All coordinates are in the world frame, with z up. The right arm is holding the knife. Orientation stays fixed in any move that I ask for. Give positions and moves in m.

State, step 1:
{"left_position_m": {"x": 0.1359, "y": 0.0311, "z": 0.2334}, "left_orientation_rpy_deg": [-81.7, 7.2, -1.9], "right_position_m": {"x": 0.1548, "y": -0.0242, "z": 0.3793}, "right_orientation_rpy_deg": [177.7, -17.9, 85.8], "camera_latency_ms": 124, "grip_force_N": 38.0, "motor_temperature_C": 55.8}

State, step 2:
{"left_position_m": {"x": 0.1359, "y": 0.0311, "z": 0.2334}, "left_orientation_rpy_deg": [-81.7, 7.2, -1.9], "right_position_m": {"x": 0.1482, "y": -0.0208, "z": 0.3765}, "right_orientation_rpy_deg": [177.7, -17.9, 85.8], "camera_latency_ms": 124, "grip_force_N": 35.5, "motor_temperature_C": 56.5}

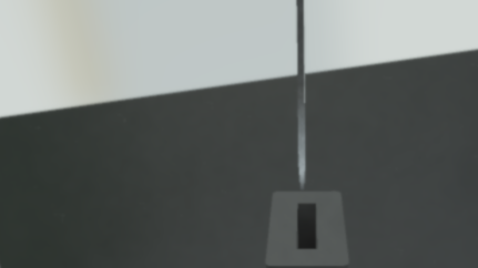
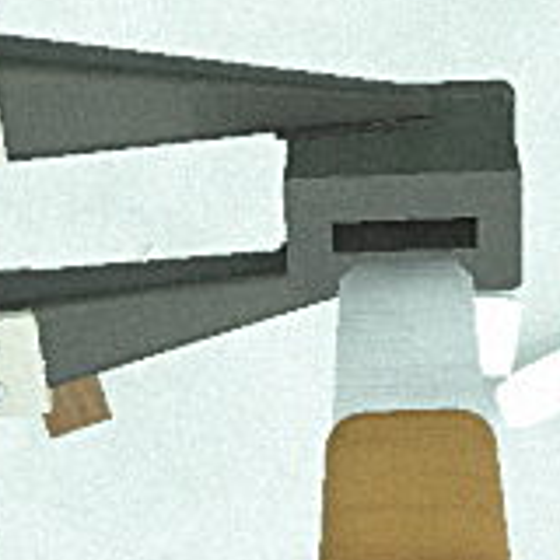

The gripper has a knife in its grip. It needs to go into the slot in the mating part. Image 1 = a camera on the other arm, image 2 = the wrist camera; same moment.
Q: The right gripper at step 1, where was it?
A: {"x": 0.1548, "y": -0.0242, "z": 0.3793}
